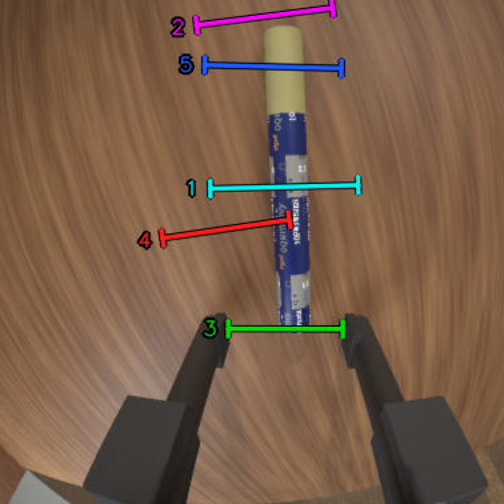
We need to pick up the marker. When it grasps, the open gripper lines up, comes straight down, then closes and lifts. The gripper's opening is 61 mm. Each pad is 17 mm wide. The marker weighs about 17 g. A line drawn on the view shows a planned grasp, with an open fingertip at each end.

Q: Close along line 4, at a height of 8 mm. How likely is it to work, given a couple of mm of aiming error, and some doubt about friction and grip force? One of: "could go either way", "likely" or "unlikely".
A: unlikely
